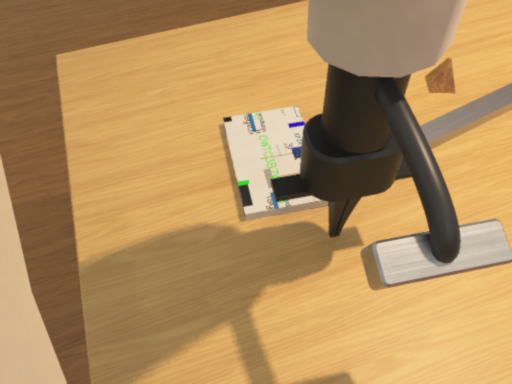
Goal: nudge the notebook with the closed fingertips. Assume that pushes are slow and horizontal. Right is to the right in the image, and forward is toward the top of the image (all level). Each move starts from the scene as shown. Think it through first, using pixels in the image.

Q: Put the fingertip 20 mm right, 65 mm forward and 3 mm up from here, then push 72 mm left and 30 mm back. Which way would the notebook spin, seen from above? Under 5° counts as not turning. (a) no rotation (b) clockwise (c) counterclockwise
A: Center of mass: [274, 158]
Path: [347, 179] to [276, 203]
Looking along the push, its line passes 58 mm left of the center of mass.
Pushing on the left turns it clockwise.
Answer: b

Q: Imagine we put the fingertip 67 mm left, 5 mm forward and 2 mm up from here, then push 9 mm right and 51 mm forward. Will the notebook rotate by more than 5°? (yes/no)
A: Center of mass: [274, 158]
Path: [261, 230] to [270, 187]
Looking along the push, its line passes 2 mm right of the center of mass.
That leaves almost no lever to turn it.
Answer: no
